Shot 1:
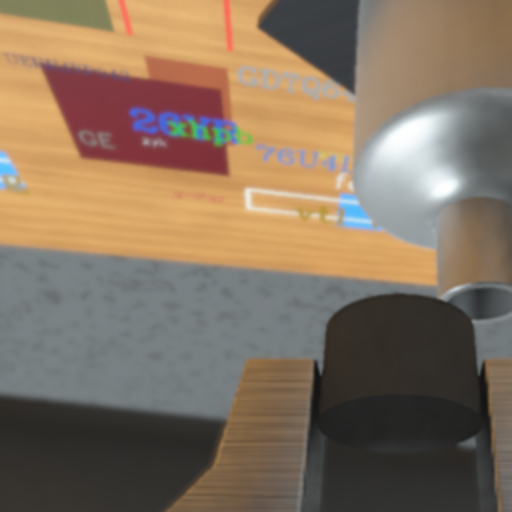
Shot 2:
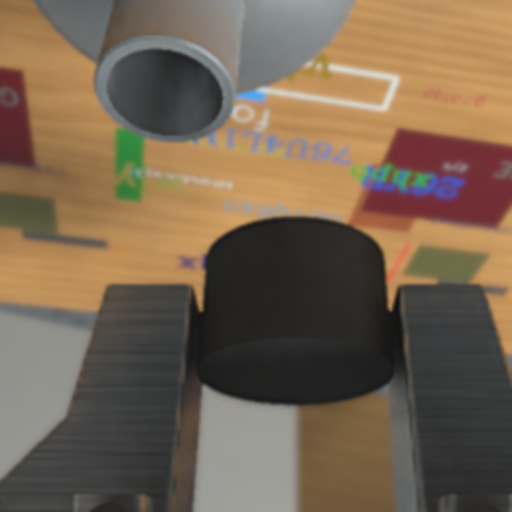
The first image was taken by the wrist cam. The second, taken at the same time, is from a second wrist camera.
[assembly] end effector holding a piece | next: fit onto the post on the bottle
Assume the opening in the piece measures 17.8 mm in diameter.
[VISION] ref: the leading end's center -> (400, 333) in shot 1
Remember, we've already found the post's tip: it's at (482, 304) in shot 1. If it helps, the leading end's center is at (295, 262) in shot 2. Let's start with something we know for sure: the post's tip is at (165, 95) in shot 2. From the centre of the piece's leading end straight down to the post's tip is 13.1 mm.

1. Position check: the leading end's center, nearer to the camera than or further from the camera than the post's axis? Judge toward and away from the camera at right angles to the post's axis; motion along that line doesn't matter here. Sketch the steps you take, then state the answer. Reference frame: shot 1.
Shot 1: leading end at (400, 333), post at (482, 304)
Shot 2: leading end at (295, 262), post at (165, 95)
Let g be the gap along the axis, d the offset away from shot 1's camera, and s the offset to the right in shot 1
s ≈ -14.2 mm
In shot 1 it looks 3.4 mm out along the axis: 0.9 g + 0.44 d + 0.03 s = 3.4
In shot 2 it looks 17.3 mm out along the axis: 0.68 g - 0.68 d + 0.26 s = 17.3
Solving: g = 13.0 mm, d = -17.9 mm
So: nearer
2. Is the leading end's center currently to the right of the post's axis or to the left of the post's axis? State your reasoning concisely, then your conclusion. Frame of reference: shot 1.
Leading end at (400, 333), post at (482, 304)
Gap along the axis ≈ 13.1 mm
Pushed straight on, it lands at (399, 260)
Its miss has a component of 80.5 px to the left
Scale that way ≈ 5.68 px/mm
Offset = 80.5 / 5.68 = 14.2 mm
So: left
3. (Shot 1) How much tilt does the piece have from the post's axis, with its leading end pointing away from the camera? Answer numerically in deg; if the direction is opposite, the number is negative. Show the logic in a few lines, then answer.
If it were straight, the piece would be seen about 66° from end-on
It's seen about 60° from end-on
Its rear end leans 66 - 60 = 6° nearer to the camera, so its leading end points further from the camera
So: 6
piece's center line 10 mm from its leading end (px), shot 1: (400, 393)
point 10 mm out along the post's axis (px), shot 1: (486, 354)
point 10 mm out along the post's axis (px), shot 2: (154, 155)
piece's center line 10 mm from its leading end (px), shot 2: (295, 335)
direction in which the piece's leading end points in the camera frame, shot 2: [0.00, -0.84, 0.54]
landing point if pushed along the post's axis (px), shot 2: (295, 184)
